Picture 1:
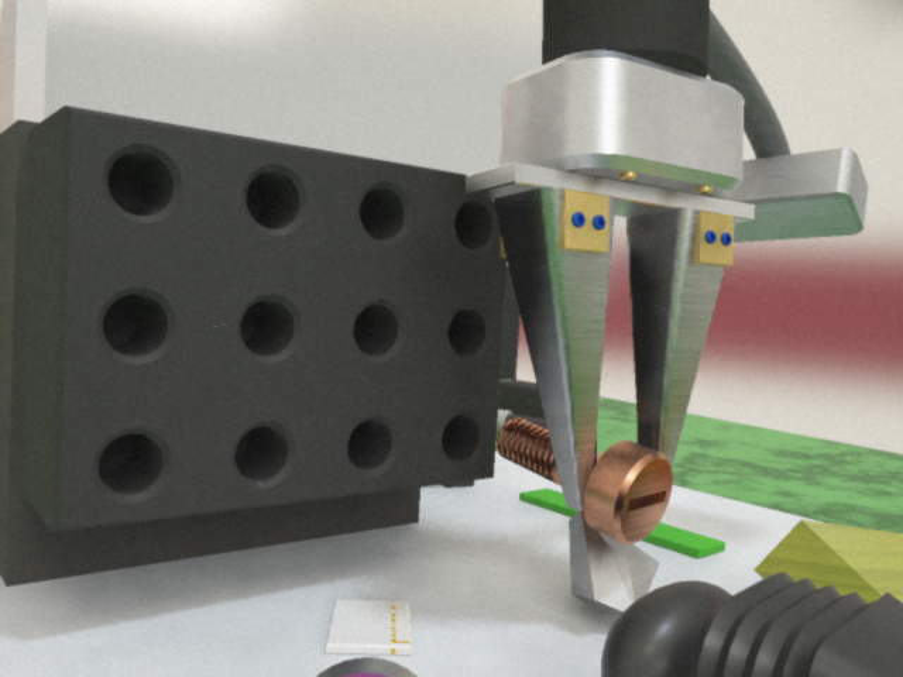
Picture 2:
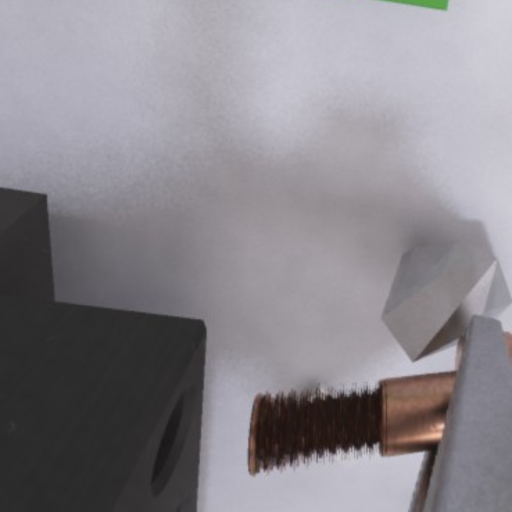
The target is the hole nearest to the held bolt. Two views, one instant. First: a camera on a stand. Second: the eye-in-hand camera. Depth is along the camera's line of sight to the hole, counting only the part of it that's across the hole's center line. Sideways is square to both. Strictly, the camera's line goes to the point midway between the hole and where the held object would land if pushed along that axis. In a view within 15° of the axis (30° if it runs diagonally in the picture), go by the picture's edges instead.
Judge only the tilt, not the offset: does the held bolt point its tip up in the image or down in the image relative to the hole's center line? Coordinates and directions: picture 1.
up
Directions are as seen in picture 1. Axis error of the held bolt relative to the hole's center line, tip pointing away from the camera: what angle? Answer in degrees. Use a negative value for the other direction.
-9
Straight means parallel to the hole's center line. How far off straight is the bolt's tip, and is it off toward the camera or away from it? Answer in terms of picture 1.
9°, toward the camera
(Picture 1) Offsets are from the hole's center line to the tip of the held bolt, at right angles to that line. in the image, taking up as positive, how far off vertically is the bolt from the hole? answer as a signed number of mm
+5.0 mm
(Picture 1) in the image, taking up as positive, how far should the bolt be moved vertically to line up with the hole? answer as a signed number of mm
-5.0 mm
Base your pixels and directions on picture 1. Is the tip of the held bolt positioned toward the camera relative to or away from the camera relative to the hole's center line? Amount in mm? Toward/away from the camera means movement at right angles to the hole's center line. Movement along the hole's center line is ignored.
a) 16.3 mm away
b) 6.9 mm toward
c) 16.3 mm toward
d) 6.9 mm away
d
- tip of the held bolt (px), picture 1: [510, 437]
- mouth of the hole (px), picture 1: [464, 438]
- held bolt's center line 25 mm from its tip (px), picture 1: [564, 462]
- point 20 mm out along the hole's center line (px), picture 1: [499, 449]
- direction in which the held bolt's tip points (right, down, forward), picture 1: [-0.67, -0.25, 0.70]
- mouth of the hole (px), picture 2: [175, 437]
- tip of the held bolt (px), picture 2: [253, 433]
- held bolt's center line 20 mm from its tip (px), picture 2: [352, 420]
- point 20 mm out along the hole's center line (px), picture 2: [271, 446]
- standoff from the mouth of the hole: 16.7 mm
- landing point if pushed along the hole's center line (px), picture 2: [169, 425]
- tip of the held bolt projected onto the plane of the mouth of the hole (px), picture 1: [481, 429]
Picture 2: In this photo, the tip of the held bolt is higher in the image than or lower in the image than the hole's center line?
higher
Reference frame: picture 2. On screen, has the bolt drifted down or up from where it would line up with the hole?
Up
